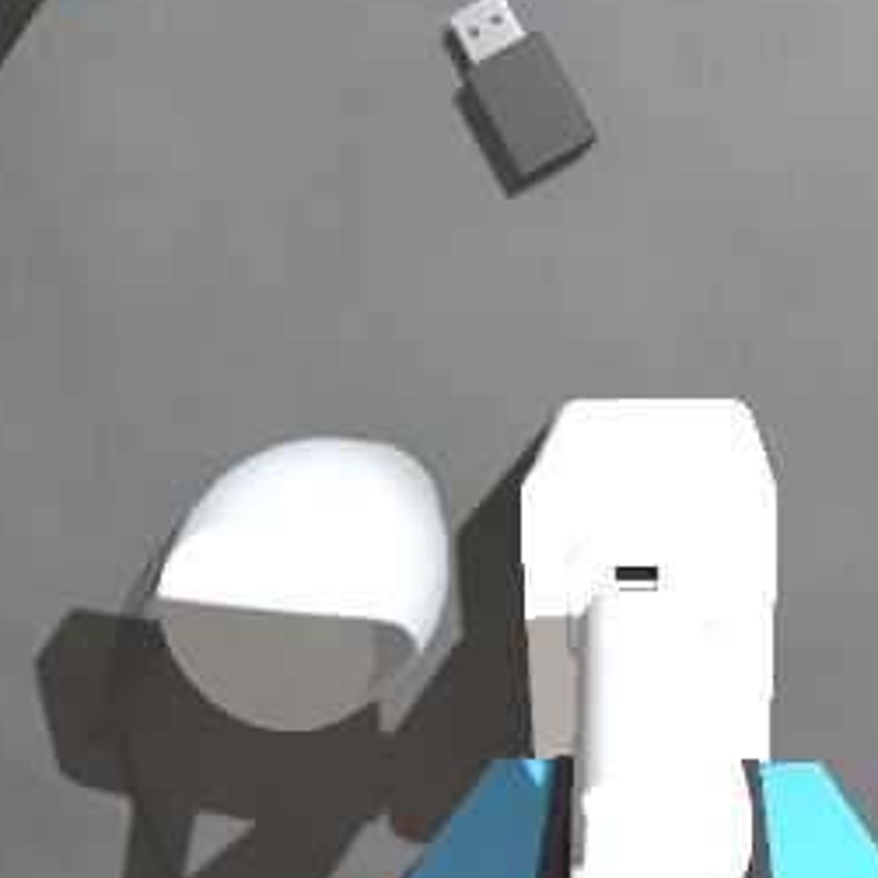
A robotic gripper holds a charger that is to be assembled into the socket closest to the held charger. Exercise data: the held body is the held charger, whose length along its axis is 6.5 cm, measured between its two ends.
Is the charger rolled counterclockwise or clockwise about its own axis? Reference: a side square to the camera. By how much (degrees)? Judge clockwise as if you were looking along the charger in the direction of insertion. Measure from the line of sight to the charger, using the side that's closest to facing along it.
clockwise, 5 degrees
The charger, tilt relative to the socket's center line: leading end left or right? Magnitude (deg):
left, 4 degrees
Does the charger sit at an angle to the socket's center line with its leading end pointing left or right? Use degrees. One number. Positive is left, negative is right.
4
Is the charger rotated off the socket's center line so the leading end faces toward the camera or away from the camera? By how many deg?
toward, 1 degree
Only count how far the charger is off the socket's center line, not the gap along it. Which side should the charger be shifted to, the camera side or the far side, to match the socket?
The far side, 2 mm.
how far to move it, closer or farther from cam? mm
farther, 2 mm
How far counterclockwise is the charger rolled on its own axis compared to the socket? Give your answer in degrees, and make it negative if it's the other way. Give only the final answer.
-1
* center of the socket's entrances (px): (637, 607)
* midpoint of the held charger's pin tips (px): (636, 622)
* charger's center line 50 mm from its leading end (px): (653, 810)
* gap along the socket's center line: 0.009 m
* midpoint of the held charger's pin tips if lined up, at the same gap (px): (635, 631)
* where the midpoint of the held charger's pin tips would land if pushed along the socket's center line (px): (638, 599)
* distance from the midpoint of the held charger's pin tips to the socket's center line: 0.002 m
